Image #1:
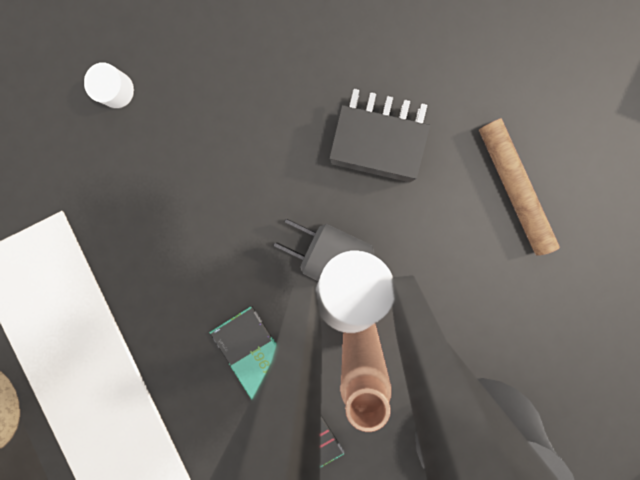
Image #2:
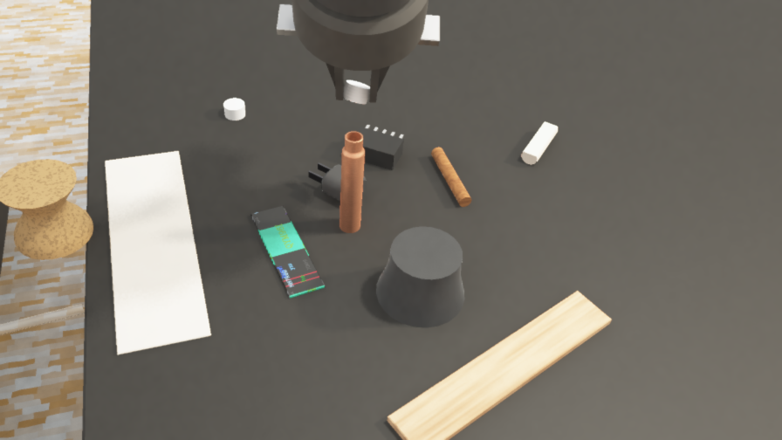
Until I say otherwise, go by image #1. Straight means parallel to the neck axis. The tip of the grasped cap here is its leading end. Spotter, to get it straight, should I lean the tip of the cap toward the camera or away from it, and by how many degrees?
Toward the camera, 24.1°

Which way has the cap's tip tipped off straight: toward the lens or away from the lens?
Away from the lens, by 24.1°.

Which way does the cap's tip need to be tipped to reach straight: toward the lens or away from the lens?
Toward the lens, by 24.1°.

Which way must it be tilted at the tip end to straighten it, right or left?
right

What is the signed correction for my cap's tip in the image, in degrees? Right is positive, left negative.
12.4°

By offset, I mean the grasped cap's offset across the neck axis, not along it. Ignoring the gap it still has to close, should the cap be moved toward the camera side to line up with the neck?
No

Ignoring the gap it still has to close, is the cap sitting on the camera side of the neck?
Yes

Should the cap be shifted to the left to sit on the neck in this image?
No
